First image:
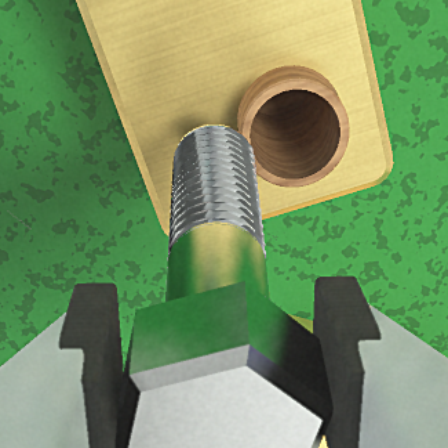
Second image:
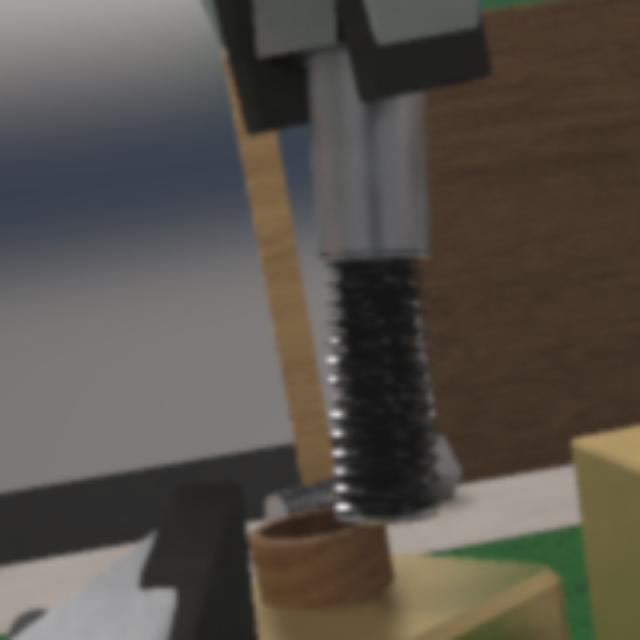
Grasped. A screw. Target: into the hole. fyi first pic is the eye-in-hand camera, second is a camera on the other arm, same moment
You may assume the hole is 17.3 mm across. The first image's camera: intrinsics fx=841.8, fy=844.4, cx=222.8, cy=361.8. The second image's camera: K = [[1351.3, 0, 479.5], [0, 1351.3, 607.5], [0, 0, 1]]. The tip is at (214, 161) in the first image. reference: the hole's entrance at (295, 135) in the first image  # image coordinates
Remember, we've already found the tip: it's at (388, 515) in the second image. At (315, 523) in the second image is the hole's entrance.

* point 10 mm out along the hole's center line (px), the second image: (304, 458)
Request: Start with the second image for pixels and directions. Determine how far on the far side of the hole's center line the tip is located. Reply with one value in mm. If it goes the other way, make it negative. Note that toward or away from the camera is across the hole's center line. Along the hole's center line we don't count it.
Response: -12.0
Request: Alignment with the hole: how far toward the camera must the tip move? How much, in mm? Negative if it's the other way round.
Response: -12.0
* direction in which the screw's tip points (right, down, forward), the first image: [-0.02, -0.64, 0.77]
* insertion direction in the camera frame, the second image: [0.14, 0.94, 0.30]
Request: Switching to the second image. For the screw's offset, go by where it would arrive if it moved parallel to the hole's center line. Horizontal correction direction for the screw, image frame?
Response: left
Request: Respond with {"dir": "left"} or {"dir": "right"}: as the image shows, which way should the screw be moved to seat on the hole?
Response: {"dir": "left"}
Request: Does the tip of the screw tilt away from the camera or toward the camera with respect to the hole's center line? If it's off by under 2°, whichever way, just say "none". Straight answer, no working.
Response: toward
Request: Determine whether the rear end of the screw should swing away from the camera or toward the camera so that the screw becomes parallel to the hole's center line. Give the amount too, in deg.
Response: toward, 3°
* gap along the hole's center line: 2.0 mm
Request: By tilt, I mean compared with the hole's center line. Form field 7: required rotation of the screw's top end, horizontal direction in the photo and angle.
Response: Left, 7°
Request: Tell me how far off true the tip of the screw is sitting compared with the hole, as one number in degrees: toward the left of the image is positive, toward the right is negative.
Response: 7°
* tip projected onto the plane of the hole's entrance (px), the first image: (213, 158)
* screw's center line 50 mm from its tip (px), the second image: (369, 149)
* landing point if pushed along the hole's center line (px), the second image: (390, 529)
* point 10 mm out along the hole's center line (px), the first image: (300, 152)
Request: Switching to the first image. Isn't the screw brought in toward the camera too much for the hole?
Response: No
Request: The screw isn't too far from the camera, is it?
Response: Yes, it is.
